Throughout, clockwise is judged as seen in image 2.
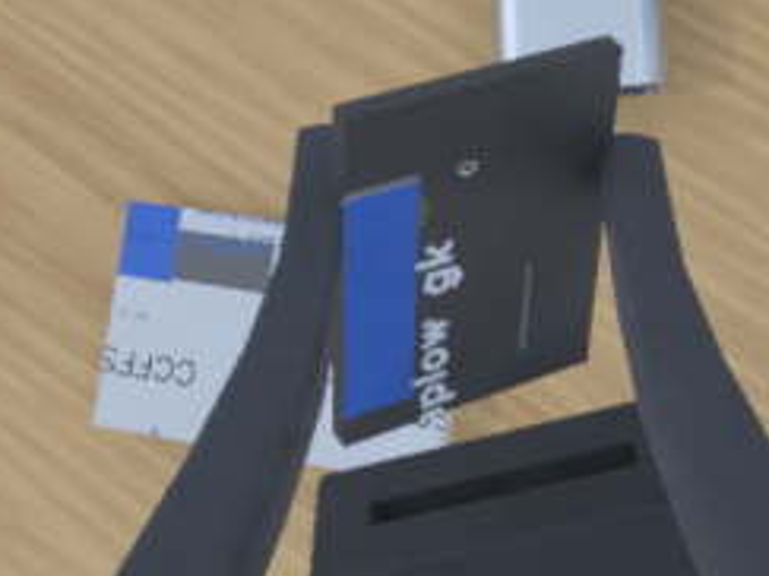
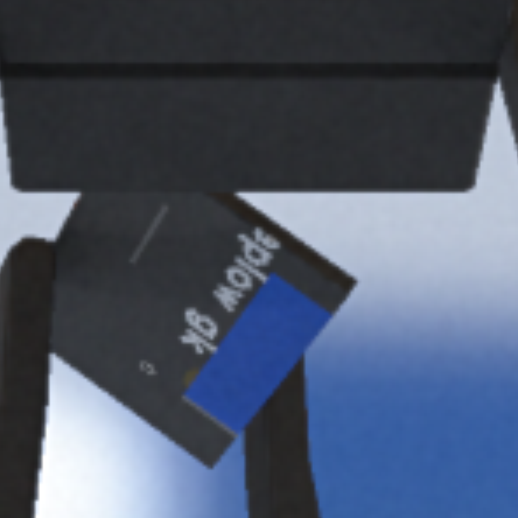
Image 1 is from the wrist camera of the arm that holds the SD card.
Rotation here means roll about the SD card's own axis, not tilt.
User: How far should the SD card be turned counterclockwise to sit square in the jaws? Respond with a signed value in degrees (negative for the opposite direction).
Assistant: 29.8
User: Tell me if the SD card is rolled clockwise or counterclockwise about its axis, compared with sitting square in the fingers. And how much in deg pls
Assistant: 29.8° clockwise
